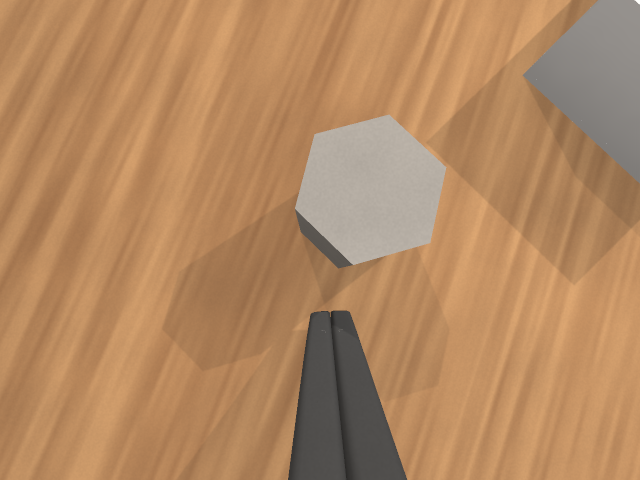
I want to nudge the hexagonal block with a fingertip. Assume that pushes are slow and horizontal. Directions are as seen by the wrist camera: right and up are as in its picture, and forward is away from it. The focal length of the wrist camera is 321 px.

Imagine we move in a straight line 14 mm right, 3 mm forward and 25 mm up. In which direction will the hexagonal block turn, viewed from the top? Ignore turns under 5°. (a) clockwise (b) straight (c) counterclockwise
c

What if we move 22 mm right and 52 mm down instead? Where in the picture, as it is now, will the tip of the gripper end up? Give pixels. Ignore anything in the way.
(394, 466)
